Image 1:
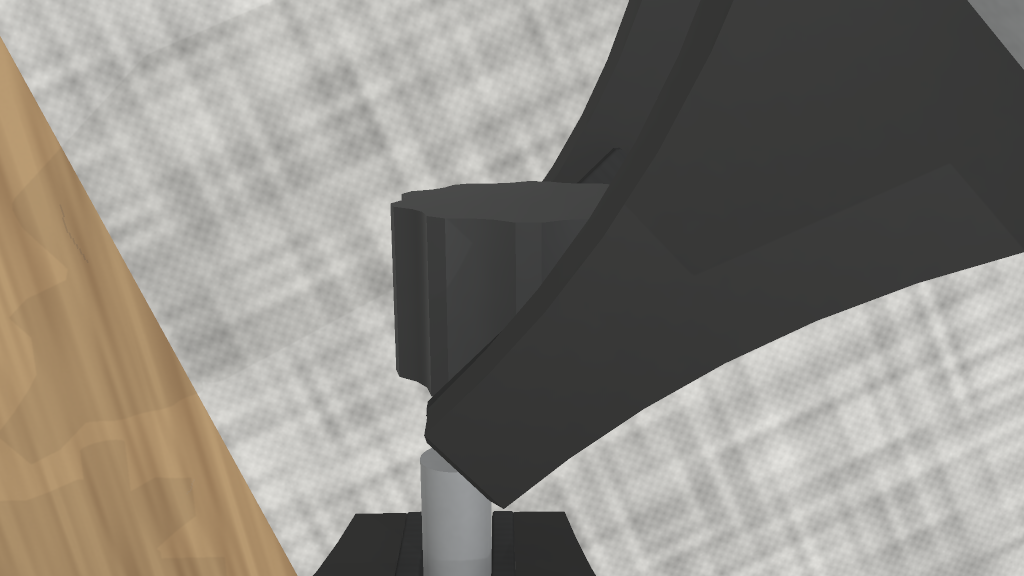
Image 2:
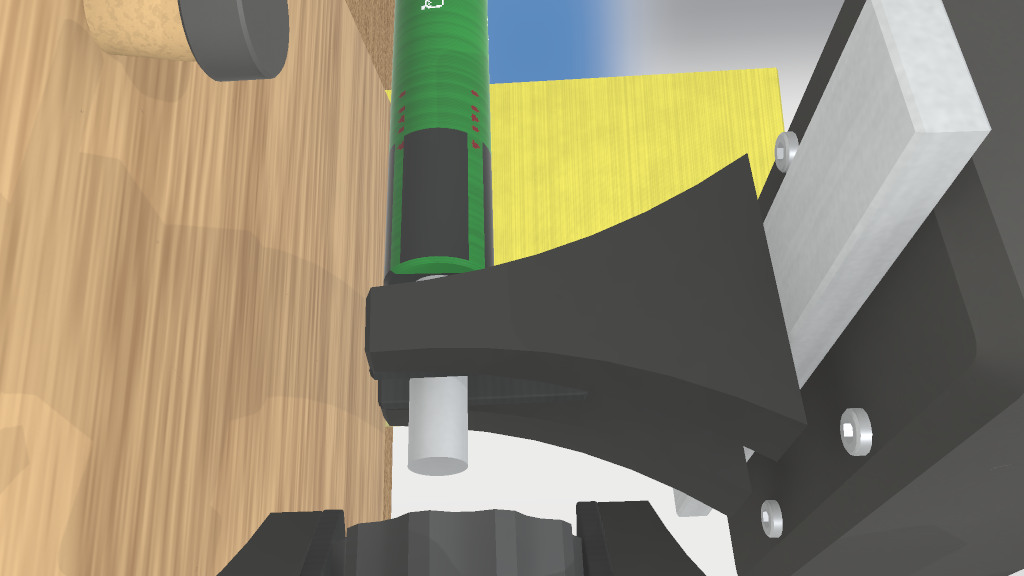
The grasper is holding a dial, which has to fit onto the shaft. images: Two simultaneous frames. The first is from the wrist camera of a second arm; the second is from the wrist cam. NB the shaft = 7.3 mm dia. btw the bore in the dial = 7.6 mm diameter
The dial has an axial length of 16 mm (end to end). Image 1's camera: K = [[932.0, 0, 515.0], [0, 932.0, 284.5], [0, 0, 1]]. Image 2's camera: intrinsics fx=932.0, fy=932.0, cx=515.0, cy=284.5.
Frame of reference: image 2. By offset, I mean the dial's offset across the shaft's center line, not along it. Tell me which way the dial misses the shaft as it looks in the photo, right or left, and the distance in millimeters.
Right, 2 millimeters

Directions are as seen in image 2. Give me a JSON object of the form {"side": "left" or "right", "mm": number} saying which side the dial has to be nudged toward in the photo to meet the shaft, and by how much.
{"side": "left", "mm": 2}

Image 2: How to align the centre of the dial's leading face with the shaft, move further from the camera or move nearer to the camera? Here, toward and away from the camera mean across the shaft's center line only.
further

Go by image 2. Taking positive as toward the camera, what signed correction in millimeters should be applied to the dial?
-8 mm
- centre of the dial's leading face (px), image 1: (533,361)
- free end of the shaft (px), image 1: (455,457)
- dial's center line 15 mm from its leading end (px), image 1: (533,209)
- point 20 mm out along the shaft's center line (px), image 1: (451,268)
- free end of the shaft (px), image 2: (437,466)
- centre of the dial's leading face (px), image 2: (458,543)
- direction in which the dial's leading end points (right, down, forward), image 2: [-0.04, -0.87, 0.49]
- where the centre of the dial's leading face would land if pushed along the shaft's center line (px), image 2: (458,443)
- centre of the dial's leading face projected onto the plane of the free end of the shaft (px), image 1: (533,467)

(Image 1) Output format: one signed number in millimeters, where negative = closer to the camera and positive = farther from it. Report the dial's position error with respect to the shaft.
-3

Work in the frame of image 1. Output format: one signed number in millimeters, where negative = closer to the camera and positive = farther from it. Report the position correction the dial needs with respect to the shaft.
3
